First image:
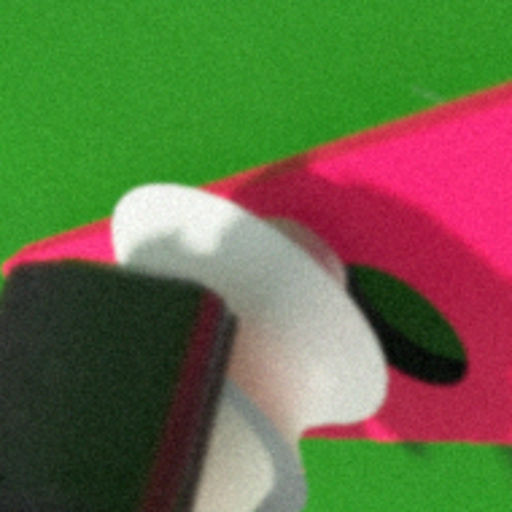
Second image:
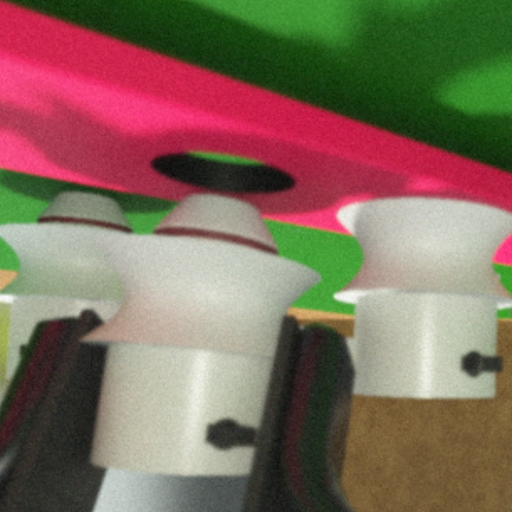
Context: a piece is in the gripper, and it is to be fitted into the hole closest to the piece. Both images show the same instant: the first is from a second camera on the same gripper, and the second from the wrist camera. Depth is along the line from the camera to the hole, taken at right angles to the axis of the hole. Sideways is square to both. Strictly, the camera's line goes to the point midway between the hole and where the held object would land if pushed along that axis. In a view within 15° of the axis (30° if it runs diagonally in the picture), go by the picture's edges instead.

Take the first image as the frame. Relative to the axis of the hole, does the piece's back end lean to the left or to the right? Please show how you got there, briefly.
Leading end at (301,258)
10 mm back along its center line: (237,328)
If it were straight, that would be at (232,328)
The difference has a component of 4.5 px to the right
At about 11.48 px/mm, that's 4.5 / 11.48 = 0.4 mm
Its back end leans asin(0.4 / 10) = 2° that way, so its leading end points to the left
So: Right
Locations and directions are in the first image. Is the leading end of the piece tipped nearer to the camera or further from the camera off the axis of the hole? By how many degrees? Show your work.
Leading end at (301,258)
10 mm back along its center line: (237,328)
If it were straight, that would be at (232,328)
The difference has a component of 3.4 px nearer to the camera
At about 4.23 px/mm, that's 3.4 / 4.23 = 0.8 mm
Its back end leans asin(0.8 / 10) = 5° that way, so its leading end points further from the camera
So: Further, 5°
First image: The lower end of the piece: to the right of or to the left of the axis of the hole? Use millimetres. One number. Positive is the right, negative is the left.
-11.3
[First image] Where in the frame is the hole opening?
(398,327)
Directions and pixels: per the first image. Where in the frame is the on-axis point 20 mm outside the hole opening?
(268,479)
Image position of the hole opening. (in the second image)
(226,175)
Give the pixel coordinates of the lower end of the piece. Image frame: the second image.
(223,206)
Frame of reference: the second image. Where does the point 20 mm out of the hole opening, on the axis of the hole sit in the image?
(217,338)
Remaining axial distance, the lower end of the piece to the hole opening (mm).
1.3 mm
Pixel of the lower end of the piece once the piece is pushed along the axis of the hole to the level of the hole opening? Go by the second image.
(223,197)
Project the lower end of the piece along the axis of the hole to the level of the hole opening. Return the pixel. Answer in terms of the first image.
(310,249)
